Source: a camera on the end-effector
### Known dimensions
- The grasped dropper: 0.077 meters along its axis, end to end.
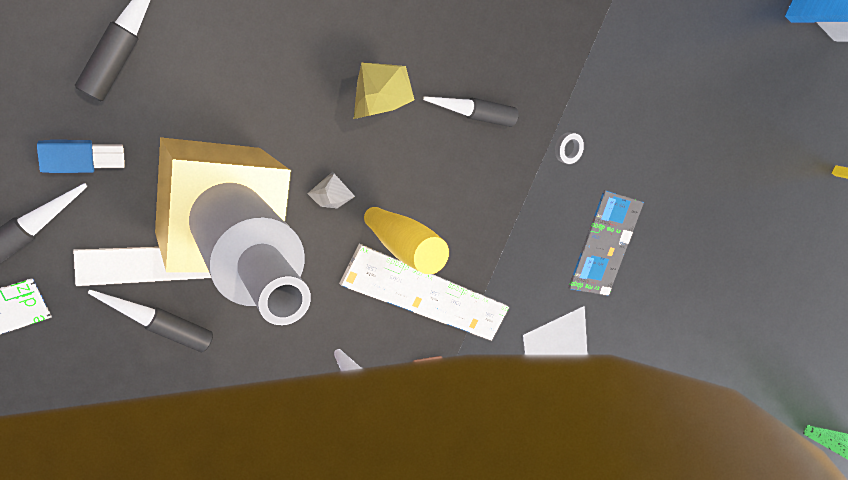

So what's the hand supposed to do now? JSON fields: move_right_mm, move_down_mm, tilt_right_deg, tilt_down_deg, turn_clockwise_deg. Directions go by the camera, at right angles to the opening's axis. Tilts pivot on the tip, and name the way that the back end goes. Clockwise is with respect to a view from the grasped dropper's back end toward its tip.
{"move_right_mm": 0.2, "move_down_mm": 9.1, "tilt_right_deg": 0, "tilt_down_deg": -1, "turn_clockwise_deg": 0}

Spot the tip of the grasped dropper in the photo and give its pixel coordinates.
(337, 352)

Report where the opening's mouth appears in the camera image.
(285, 301)

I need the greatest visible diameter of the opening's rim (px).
36

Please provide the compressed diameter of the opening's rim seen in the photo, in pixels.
31

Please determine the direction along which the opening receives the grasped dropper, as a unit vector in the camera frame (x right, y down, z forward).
[-0.46, -0.31, 0.84]

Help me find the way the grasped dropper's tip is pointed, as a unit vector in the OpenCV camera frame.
[-0.46, -0.32, 0.83]

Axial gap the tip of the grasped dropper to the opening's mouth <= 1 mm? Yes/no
no

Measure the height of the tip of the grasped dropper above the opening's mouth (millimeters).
57.7

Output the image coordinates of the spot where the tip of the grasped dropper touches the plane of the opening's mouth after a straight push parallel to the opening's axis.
(282, 277)

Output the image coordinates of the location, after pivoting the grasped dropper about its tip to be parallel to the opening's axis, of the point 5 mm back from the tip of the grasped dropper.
(344, 361)

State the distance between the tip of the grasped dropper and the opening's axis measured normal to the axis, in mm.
9.1
